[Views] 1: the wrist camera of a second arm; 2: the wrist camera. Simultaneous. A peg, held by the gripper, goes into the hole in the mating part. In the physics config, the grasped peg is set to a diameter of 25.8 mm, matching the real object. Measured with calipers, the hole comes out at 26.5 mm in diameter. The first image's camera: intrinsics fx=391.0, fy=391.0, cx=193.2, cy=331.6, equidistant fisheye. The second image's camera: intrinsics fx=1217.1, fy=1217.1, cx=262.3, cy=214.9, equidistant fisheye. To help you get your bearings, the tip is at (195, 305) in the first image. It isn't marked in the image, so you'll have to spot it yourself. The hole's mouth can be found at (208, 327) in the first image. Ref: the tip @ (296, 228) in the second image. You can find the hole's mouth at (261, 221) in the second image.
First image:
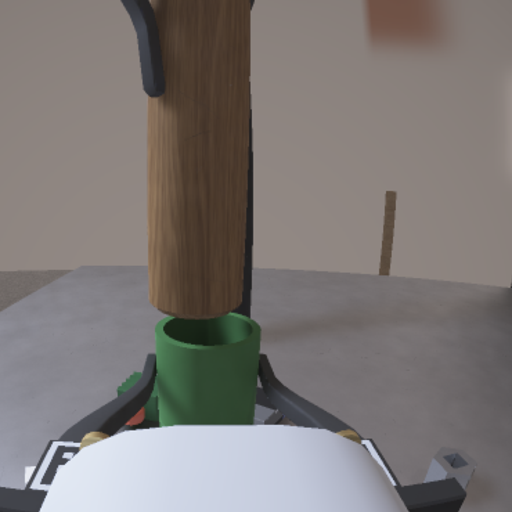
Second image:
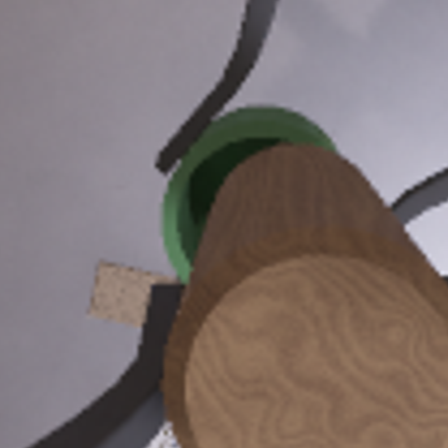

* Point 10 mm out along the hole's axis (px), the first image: (208, 294)
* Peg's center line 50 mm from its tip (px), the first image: (198, 121)
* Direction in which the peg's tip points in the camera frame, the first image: [-0.01, 0.92, 0.39]
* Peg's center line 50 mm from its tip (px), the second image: (307, 297)
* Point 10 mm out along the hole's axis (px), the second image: (261, 233)
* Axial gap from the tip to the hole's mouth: 8 mm
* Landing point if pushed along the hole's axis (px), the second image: (295, 219)
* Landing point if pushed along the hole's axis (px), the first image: (195, 332)

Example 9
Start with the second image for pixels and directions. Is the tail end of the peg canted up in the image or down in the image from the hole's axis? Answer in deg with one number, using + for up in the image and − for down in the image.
1
